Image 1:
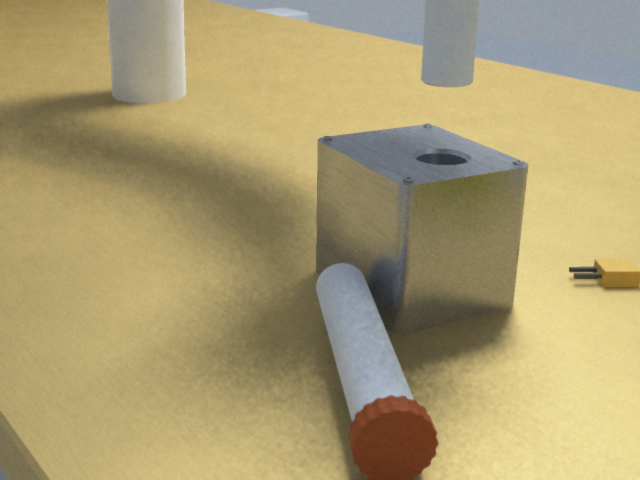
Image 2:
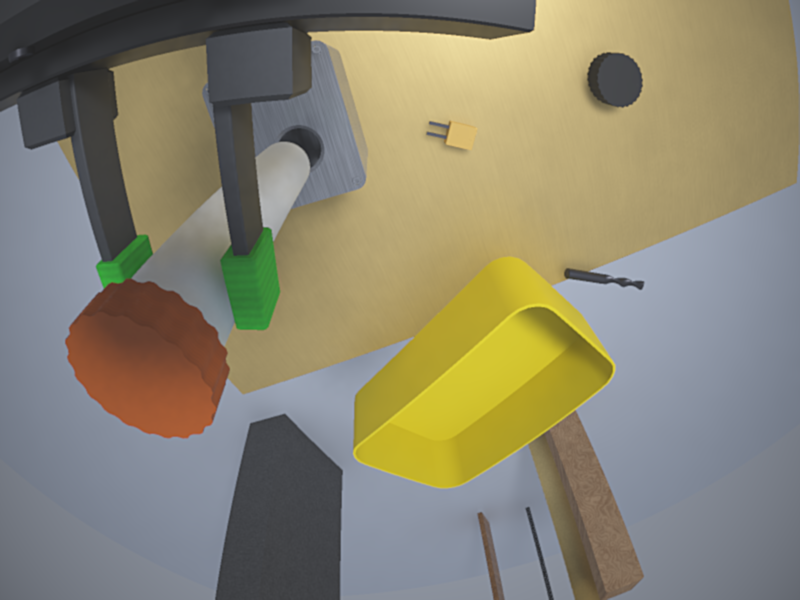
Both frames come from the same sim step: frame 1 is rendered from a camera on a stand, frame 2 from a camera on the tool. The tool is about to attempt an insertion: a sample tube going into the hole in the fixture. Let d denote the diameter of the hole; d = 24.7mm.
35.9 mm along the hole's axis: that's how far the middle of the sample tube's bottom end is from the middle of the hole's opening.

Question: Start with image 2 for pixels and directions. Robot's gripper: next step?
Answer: It's lined up and straight, so push it straight in.
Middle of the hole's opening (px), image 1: (441, 156)
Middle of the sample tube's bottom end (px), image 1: (446, 82)
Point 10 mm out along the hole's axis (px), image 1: (442, 136)
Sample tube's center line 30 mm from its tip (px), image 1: (451, 17)
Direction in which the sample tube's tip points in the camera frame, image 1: [-0.02, 0.93, 0.38]
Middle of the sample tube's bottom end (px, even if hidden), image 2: (284, 167)
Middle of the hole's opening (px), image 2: (298, 150)
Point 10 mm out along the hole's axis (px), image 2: (295, 154)
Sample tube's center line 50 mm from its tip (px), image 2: (253, 204)
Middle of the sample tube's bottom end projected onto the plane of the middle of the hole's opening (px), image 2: (298, 150)
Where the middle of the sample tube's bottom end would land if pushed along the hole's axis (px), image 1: (441, 156)
